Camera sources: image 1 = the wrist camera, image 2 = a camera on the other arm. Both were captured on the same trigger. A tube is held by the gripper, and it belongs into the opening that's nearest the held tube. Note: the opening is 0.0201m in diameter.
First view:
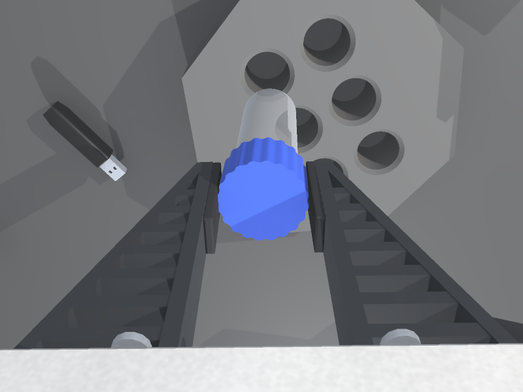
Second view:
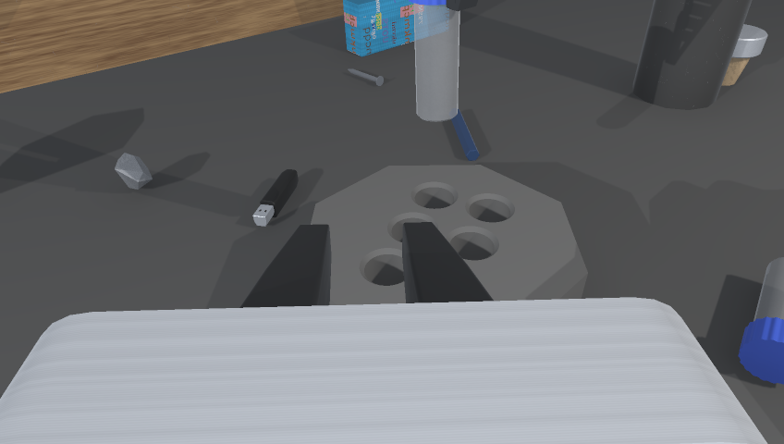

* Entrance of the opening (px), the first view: x=267, y=75
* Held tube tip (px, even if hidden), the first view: x=270, y=112
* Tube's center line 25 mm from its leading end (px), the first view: x=267, y=140
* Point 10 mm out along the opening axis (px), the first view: x=267, y=82
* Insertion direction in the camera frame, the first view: [0.00, -0.50, 0.87]
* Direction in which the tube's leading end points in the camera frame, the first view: [0.04, -0.49, 0.87]
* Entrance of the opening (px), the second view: x=434, y=194
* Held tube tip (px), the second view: x=437, y=114
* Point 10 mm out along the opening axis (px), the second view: x=434, y=178
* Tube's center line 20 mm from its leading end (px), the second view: x=436, y=71
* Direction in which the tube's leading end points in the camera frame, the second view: [0.06, 0.81, 0.58]
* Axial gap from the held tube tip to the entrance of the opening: 45 mm
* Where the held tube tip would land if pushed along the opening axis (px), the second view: x=435, y=195
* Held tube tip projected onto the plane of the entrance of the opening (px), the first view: x=268, y=76
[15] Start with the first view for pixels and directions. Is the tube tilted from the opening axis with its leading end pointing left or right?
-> Right
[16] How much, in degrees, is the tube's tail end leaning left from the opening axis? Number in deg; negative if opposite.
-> 3
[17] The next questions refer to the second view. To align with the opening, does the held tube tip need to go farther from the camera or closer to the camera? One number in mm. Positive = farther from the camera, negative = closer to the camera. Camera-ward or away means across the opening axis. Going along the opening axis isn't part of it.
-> 0
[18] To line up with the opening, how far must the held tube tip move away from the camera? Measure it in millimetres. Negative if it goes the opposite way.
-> 0
